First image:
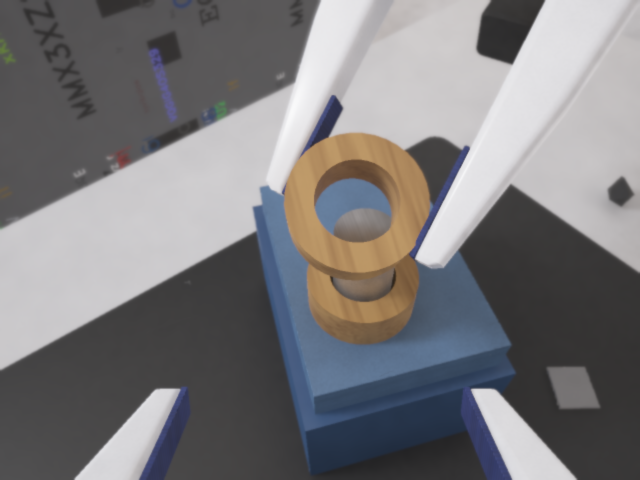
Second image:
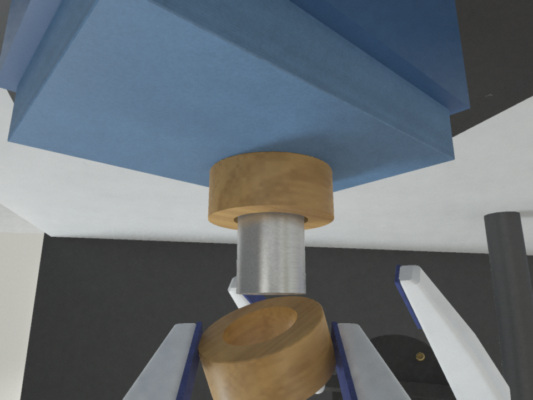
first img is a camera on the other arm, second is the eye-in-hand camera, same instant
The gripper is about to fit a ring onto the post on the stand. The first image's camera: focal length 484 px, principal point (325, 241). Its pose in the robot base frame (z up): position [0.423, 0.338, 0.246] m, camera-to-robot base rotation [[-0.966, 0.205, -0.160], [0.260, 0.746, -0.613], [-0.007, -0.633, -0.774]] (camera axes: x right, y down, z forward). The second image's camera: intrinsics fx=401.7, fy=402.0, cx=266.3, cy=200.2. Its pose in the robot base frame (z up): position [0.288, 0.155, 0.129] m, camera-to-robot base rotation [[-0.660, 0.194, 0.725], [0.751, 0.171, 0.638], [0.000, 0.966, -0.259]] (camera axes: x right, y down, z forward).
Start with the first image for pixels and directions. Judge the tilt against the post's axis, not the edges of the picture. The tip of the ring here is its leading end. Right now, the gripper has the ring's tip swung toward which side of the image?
Left

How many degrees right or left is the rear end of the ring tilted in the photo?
4° right.

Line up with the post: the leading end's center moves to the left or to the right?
right

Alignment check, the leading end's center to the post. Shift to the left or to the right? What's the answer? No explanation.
right

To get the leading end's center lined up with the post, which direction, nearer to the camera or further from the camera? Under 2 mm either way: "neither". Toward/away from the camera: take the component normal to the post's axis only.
neither

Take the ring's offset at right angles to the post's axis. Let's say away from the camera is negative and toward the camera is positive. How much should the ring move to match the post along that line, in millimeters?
-1.4 mm

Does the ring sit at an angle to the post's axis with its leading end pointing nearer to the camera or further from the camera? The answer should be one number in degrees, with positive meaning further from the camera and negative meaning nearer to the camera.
27

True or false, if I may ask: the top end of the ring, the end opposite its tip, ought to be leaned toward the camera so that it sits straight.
False
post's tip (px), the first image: (366, 232)
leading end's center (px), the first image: (352, 215)
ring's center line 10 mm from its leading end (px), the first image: (355, 206)
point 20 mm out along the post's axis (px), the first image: (370, 188)
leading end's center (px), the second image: (259, 324)
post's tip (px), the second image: (271, 293)
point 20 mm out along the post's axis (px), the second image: (271, 362)
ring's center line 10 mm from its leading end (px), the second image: (268, 353)
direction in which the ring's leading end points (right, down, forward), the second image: [-0.27, -0.95, -0.12]
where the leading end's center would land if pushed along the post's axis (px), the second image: (259, 294)
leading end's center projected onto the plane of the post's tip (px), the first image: (351, 234)

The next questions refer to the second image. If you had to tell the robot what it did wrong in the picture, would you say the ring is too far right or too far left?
I'd say it's too far left.

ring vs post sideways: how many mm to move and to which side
3.5 mm, right
